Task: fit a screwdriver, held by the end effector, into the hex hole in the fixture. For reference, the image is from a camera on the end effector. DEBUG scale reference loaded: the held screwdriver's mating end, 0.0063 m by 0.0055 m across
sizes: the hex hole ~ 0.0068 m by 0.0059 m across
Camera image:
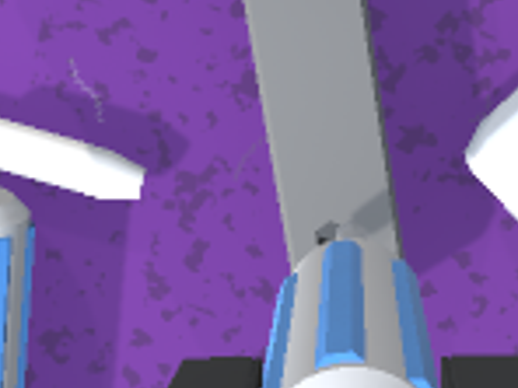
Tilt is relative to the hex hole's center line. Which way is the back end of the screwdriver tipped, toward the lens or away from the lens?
Toward the lens
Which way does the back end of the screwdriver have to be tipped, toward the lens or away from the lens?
Away from the lens
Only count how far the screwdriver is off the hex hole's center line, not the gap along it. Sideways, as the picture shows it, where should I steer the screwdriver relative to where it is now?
Further left
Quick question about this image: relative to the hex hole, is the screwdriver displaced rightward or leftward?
It's displaced rightward.
